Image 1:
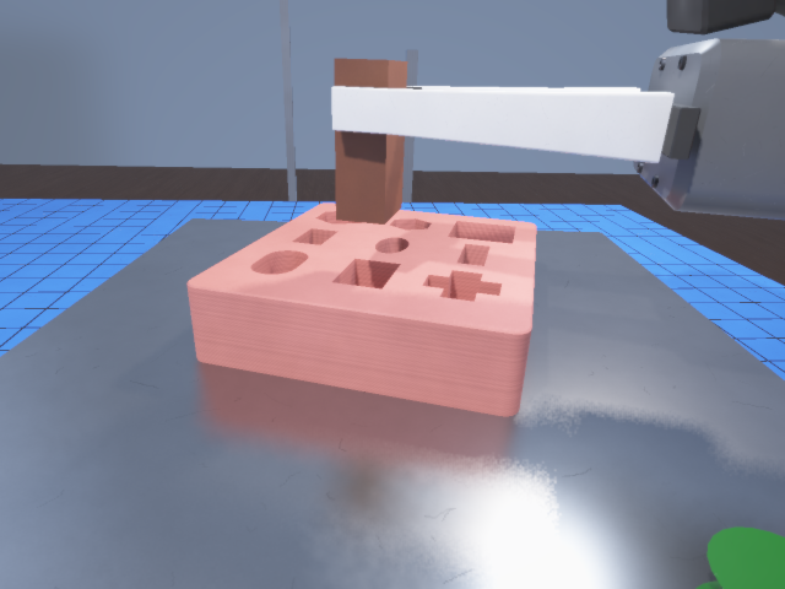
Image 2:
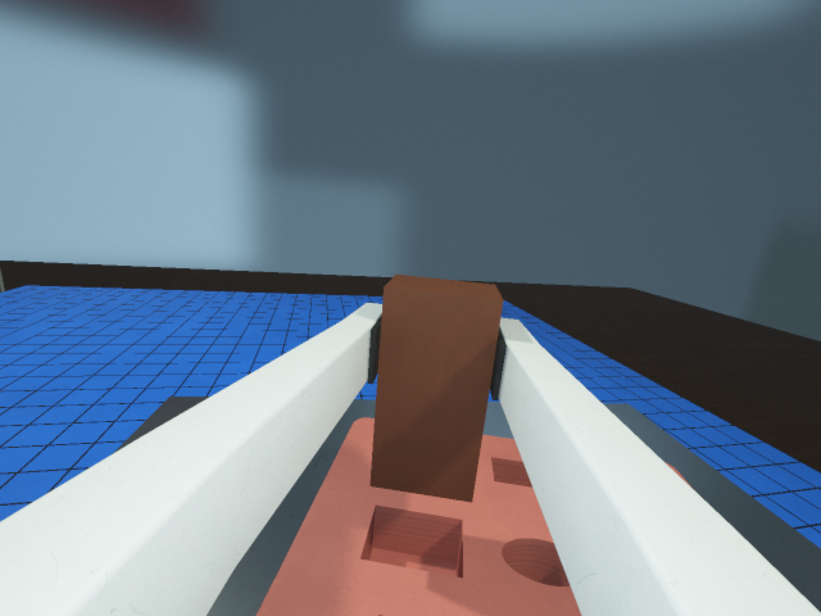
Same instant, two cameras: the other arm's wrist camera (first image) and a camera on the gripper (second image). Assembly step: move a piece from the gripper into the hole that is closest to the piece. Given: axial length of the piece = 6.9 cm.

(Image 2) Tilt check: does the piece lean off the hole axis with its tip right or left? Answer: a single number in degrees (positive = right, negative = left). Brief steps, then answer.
Tip at [423, 471]
50 mm back along its center line: [437, 341]
If it were straight, that would be at [437, 341]
The difference has a component of 0.0 px left
At about 3.05 px/mm, that's 0.0 / 3.05 = 0.0 mm
Its upper end leans asin(0.0 / 50) = 0° that way
Final answer: 0
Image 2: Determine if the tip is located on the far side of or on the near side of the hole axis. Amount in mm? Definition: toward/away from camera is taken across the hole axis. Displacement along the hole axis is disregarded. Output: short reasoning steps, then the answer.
Image 2: tip at [423, 471], hole at [415, 537]
Image 1: tip at [370, 213], hole at [367, 272]
Let g be the gap along the axis, d the offset away from image 2's camera, and s the offset to the right in image 2
s ≈ 0.3 mm
In image 2 it looks 20.9 mm out along the axis: 0.69 g + 0.72 d = 20.9
In image 1 it looks 0.9 mm across the axis (right is positive): -0.96 d + 0.28 s = 0.9
Solving: g = 31.2 mm, d = -0.8 mm
Final answer: near side, 0.8 mm
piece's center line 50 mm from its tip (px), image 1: [372, 105]
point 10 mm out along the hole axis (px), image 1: [368, 254]
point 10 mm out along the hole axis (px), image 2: [417, 516]
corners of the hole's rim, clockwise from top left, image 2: [375, 504], [462, 519], [463, 578], [360, 559]
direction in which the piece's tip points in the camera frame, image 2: [-0.09, 0.96, 0.26]
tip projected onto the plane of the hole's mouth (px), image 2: [415, 539]
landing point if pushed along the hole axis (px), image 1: [369, 272]
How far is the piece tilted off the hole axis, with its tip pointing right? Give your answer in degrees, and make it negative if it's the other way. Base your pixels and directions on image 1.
0
